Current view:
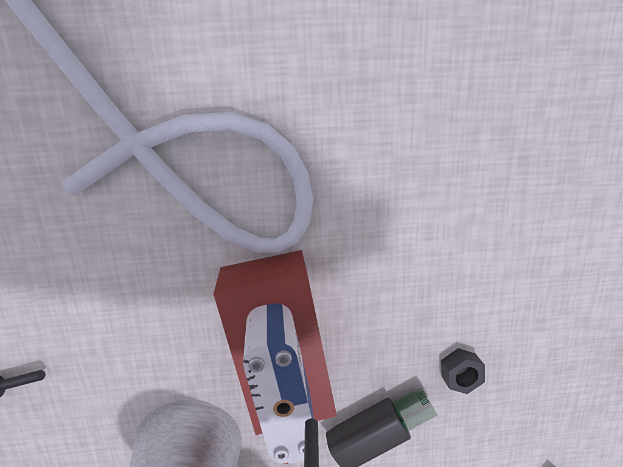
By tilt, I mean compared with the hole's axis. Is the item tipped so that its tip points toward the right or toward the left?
Its tip points toward the right.
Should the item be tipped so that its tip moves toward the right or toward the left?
Its tip should move toward the left.
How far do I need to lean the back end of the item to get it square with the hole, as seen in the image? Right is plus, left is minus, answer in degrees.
7°
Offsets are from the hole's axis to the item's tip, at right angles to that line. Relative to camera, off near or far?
Far
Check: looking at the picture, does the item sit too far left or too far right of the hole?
Too far right
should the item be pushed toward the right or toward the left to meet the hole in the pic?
toward the left
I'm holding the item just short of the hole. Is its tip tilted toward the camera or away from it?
Toward the camera.
